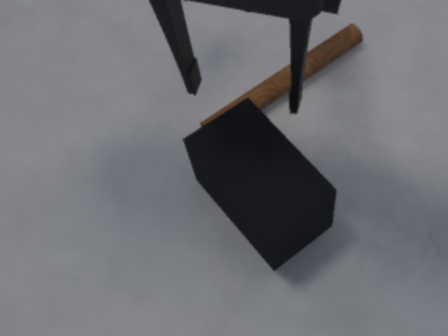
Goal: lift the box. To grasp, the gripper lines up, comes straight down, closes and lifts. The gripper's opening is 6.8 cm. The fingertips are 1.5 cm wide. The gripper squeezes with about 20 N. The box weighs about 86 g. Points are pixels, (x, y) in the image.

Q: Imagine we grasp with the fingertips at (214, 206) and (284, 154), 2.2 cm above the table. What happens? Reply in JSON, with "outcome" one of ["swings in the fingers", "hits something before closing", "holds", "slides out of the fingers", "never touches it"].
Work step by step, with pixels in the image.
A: Way in: clear.
The fingers overlap it by 3.9 cm from their tips.
Width at the pads: 5.6 cm
Once gripped, the pads press on it head-on.
Weight: about 86 g
Center of mass: (261, 184), 1.2 cm horizontally from the middle of where it's gripped
The pads can hold that.
Answer: {"outcome": "holds"}
